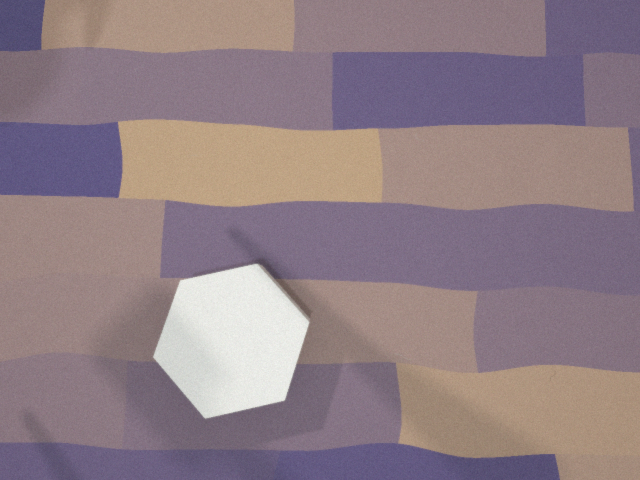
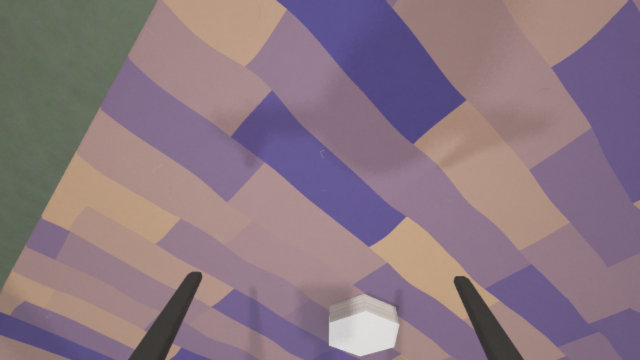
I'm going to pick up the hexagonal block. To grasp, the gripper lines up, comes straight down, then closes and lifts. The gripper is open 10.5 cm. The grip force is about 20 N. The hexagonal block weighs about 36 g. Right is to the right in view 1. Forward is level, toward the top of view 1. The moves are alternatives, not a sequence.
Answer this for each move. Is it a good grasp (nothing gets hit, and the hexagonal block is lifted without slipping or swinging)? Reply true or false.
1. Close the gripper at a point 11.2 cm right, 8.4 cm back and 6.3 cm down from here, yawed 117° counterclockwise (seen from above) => true
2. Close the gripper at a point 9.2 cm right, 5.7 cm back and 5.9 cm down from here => false
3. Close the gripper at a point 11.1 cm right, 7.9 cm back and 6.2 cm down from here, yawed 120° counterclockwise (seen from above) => true
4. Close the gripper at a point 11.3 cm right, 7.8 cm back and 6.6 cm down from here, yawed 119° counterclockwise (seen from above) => true
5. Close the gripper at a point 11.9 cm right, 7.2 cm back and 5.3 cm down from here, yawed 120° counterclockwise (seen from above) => false
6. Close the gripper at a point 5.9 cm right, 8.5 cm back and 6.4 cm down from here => false
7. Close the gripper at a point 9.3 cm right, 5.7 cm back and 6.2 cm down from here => false
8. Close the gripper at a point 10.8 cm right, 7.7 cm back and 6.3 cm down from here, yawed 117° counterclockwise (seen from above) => true
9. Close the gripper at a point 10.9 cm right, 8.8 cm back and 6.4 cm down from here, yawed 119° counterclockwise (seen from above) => true
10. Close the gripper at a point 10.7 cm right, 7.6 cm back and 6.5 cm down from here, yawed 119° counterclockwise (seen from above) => true
